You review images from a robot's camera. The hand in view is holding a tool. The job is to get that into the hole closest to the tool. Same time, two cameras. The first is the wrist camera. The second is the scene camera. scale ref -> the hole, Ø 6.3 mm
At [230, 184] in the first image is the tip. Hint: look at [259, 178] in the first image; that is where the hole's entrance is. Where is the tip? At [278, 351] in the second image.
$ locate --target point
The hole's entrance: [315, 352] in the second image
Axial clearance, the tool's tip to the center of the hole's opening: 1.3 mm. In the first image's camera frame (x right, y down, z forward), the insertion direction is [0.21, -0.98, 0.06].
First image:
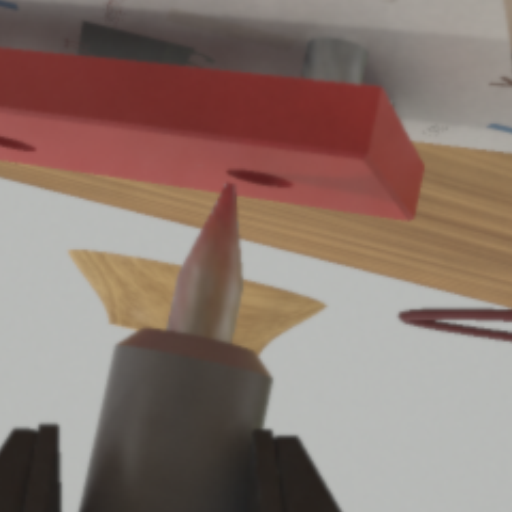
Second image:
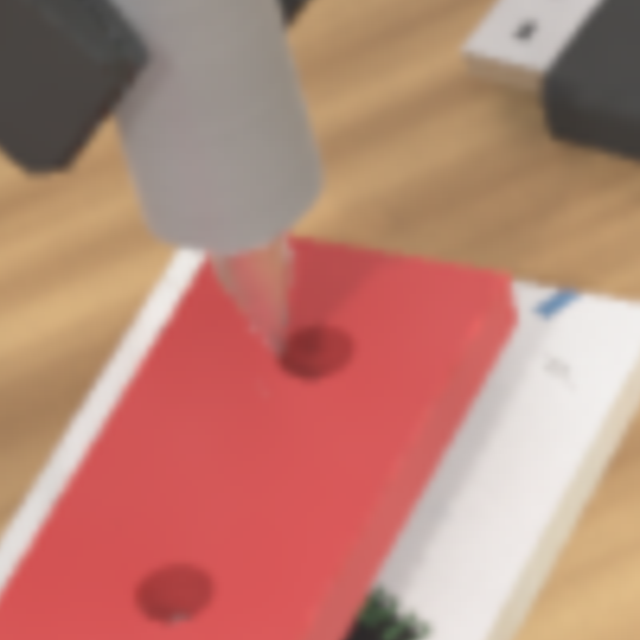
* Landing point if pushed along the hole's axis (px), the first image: [233, 170]
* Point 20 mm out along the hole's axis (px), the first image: [214, 394]
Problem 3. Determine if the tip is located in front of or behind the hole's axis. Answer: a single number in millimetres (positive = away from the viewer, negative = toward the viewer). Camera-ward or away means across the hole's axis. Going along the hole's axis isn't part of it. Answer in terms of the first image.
-1
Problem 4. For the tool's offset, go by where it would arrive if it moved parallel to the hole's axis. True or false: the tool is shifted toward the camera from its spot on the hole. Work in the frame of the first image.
True
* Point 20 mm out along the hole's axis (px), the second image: [270, 161]
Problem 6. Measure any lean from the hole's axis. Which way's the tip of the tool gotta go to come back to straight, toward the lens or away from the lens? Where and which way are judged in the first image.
Toward
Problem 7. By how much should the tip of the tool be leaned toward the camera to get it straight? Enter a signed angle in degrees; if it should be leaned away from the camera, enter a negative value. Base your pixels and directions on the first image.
3°
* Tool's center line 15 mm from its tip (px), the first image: [196, 347]
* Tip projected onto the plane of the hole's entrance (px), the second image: [281, 363]
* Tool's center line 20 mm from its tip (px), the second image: [221, 154]
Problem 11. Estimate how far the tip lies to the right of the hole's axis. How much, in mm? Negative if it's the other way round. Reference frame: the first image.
-2
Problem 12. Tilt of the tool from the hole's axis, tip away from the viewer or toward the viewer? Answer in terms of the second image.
Toward
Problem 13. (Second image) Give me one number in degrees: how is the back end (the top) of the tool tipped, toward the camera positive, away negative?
-3°
